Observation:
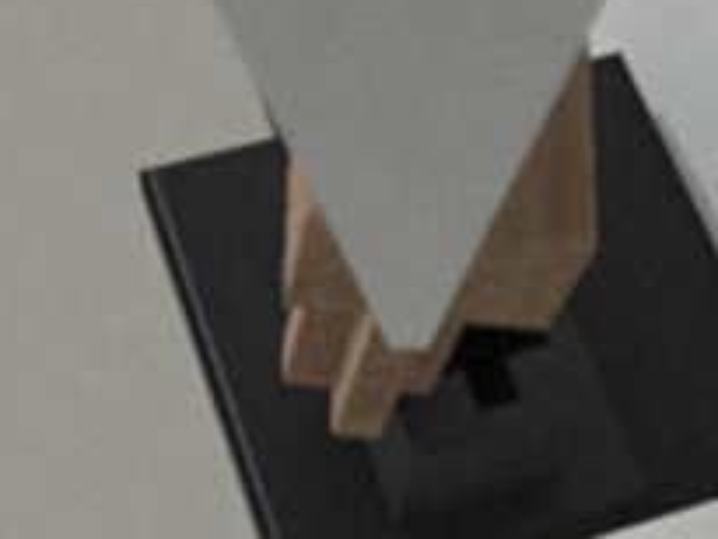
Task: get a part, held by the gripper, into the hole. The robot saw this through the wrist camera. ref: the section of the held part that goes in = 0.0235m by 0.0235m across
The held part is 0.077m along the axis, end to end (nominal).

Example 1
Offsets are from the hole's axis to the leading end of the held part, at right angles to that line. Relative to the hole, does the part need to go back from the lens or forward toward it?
Back from the lens, 10 mm.

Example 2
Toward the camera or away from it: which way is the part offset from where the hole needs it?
Toward

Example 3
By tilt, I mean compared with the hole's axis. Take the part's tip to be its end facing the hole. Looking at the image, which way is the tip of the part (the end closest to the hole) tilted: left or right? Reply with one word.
left

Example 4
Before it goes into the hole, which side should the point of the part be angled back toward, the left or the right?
It should be angled back toward the right.

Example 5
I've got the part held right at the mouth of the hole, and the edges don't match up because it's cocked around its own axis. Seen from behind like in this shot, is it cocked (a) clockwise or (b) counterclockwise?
a

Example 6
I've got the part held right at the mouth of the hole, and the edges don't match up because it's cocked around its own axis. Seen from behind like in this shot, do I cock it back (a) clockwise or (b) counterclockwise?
b
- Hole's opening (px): (475, 343)
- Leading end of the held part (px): (356, 367)
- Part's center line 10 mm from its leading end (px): (366, 342)
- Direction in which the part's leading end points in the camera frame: [-0.18, 0.33, 0.93]
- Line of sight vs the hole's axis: 28°
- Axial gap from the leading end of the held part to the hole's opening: 3 mm
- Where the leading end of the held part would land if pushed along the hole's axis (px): (355, 377)
